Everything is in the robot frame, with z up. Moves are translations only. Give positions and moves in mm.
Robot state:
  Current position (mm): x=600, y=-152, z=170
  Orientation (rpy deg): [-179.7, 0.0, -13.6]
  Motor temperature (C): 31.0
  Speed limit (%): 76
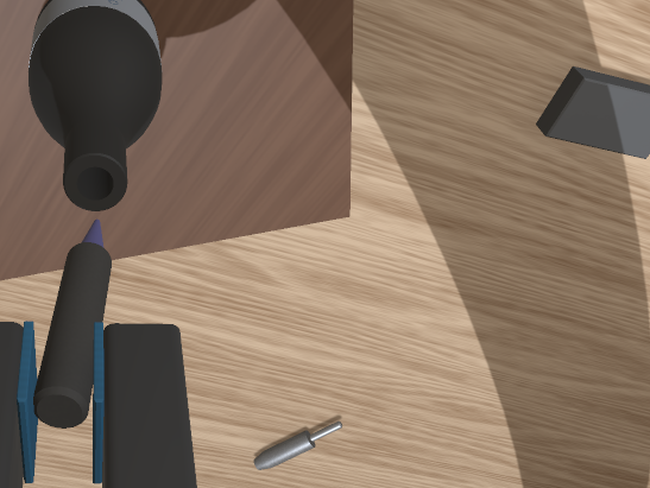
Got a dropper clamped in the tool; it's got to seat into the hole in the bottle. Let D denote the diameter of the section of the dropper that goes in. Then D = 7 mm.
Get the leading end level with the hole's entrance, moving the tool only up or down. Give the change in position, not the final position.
x=0, y=0, z=-11

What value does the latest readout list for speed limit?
76%
